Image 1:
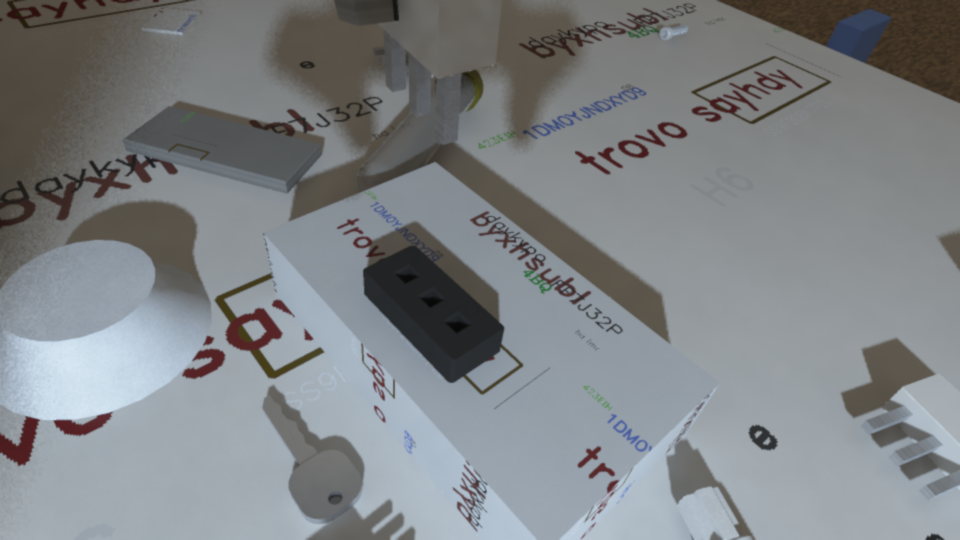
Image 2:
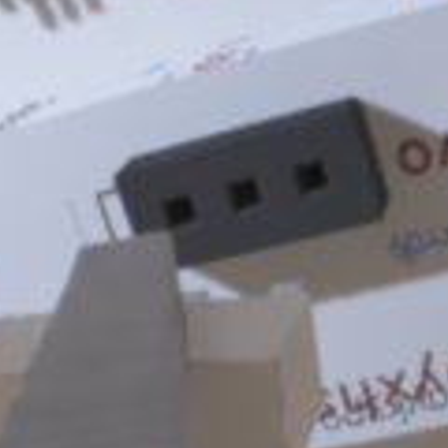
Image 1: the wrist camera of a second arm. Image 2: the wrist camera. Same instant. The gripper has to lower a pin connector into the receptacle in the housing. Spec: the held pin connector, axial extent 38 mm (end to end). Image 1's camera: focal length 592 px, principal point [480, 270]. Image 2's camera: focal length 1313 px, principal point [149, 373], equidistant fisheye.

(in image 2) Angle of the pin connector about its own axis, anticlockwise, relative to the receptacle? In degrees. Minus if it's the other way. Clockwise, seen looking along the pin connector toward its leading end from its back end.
-9

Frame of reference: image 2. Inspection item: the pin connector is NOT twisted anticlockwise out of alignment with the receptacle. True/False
True

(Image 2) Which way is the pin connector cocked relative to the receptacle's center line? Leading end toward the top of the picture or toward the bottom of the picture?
down

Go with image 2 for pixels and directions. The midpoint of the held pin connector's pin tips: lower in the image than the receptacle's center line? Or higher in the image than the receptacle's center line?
higher

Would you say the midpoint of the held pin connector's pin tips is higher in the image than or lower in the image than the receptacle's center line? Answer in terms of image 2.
higher
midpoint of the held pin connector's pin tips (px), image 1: [419, 111]
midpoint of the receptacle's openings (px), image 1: [431, 297]
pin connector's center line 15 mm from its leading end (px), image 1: [420, 48]
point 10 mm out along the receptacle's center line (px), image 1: [433, 273]
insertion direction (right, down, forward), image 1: [-0.10, 0.71, 0.70]
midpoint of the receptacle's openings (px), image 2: [246, 196]
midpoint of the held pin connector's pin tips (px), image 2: [197, 303]
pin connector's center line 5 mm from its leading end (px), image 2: [188, 317]
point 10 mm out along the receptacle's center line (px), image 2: [234, 213]
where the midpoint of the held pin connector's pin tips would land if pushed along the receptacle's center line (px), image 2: [275, 177]
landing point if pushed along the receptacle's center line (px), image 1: [414, 288]

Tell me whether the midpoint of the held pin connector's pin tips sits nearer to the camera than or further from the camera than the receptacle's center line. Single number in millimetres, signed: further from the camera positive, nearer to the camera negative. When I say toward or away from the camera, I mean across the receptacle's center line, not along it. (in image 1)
3.4
